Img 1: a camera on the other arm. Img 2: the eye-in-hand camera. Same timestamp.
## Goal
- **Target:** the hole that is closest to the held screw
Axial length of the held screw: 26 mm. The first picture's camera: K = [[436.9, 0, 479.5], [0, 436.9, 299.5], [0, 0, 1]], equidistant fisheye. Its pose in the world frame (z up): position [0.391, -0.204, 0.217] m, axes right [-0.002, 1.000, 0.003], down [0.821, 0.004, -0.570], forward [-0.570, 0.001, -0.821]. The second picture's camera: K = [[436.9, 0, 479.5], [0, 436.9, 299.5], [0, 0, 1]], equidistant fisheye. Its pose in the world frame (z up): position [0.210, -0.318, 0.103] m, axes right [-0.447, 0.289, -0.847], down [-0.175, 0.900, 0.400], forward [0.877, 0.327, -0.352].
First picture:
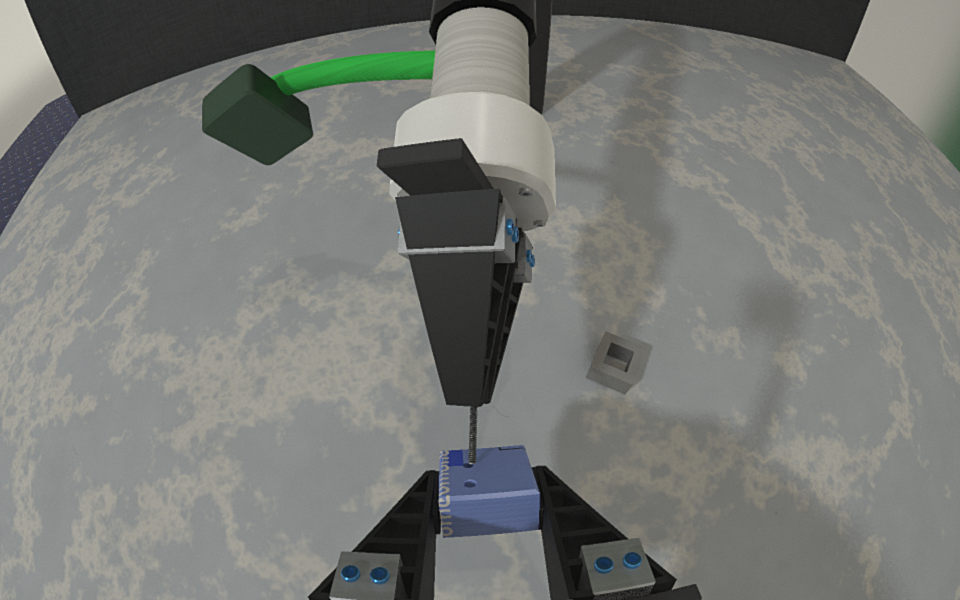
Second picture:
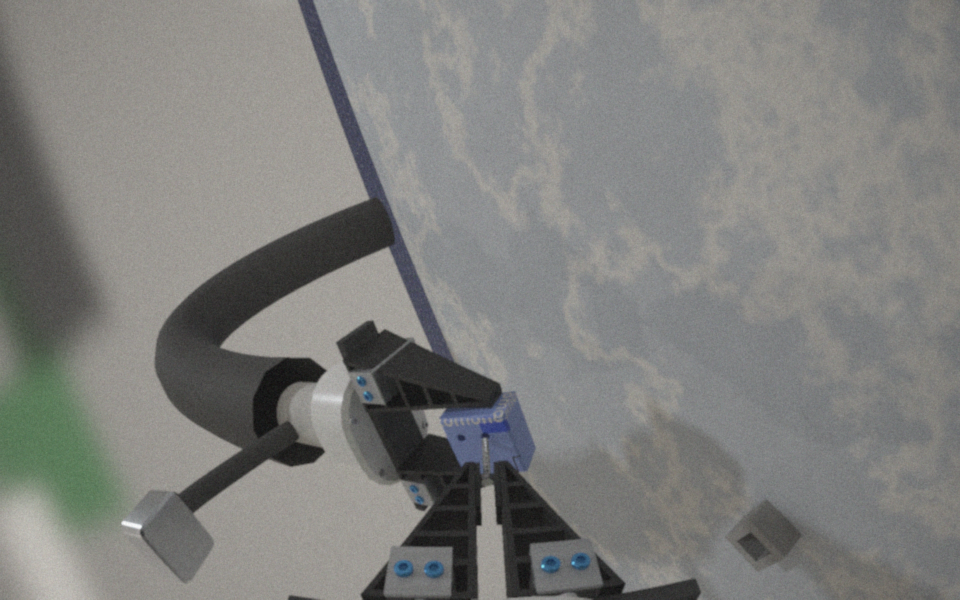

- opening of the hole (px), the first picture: (468, 464)
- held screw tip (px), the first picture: (472, 463)
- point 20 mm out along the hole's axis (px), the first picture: (465, 415)
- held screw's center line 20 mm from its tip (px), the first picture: (473, 408)
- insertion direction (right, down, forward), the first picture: [0.04, 0.98, 0.21]
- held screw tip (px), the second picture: (485, 440)
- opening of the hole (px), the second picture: (485, 436)
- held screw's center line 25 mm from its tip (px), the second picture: (487, 481)
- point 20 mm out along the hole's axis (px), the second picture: (469, 468)
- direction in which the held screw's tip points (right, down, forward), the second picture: [-0.02, -0.36, 0.93]
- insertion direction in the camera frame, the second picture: [0.33, -0.37, 0.87]
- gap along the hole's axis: 0.6 mm
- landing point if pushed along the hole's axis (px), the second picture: (485, 439)
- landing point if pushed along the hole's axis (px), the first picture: (472, 464)
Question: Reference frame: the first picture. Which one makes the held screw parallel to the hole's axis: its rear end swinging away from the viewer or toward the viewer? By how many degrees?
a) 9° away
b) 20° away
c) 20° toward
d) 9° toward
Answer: c
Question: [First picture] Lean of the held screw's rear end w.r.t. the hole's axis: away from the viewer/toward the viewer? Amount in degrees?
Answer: away, 20°
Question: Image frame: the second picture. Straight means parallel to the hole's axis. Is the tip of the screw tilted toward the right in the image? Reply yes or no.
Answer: no
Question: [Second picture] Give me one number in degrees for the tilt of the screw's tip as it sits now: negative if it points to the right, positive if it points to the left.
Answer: +18°
